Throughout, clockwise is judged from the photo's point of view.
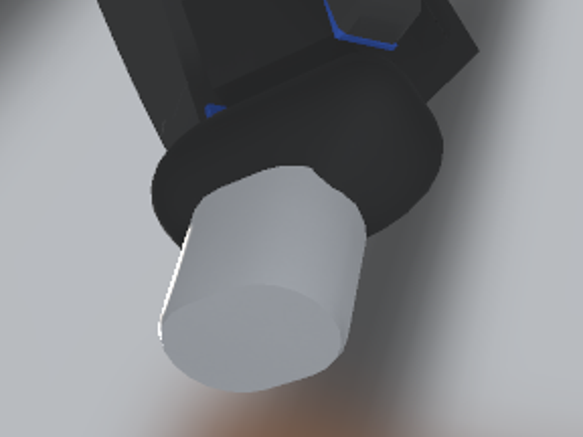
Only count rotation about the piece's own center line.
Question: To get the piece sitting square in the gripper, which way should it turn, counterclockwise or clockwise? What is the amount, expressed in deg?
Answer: 28° counterclockwise
